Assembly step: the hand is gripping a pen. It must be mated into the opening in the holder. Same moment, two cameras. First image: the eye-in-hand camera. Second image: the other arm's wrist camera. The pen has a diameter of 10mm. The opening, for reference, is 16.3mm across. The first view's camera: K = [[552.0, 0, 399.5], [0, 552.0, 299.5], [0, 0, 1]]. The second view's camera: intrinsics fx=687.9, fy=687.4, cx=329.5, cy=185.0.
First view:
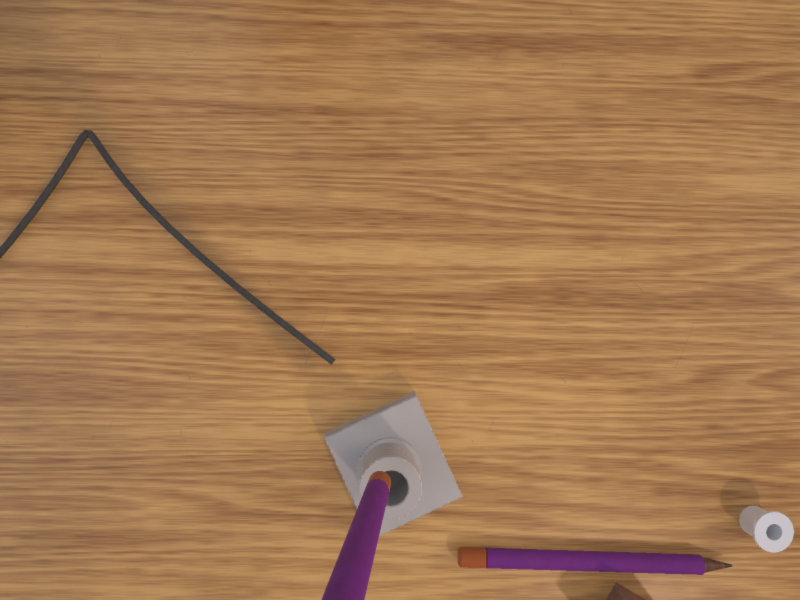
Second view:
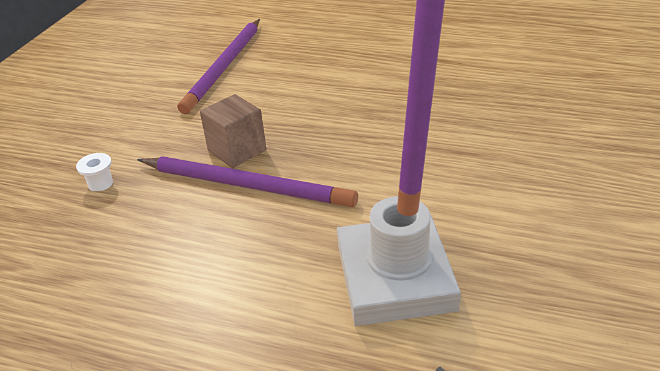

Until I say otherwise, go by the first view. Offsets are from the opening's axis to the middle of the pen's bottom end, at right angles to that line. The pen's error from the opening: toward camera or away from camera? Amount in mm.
Toward camera, 6.4 mm.

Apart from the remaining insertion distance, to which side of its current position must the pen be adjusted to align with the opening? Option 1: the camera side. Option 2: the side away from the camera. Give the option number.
2

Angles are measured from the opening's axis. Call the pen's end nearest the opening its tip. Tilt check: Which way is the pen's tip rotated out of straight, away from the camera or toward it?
The tip is rotated 4° away from the camera.

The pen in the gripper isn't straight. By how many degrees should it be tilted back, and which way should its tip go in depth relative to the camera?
4°, tip toward the camera

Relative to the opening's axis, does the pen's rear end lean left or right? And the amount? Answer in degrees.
5° left

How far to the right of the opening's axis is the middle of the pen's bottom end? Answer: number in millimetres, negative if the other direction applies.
-4.8

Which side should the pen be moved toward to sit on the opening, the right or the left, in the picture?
right

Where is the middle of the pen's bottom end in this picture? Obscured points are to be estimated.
(379, 481)

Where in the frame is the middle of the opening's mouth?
(390, 488)

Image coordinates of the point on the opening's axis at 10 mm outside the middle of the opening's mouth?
(391, 496)

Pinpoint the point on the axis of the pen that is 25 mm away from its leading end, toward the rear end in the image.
(374, 498)

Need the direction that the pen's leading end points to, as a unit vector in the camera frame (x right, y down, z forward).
[0.04, 0.07, 1.00]

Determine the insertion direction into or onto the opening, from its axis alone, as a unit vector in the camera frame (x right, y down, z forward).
[-0.04, 0.00, 1.00]

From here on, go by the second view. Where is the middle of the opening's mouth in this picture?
(399, 214)

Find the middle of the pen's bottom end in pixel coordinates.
(407, 209)

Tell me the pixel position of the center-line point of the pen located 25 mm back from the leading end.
(412, 170)

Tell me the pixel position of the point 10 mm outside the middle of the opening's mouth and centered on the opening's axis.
(400, 198)

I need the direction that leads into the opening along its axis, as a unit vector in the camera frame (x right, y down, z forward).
[0.06, 0.78, 0.62]

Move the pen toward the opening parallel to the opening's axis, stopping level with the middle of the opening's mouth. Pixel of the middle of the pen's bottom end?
(407, 224)

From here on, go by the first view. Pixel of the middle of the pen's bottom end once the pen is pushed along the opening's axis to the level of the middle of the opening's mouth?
(379, 475)

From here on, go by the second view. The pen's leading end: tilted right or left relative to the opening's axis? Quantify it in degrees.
4° left

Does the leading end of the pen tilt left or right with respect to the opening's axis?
Left
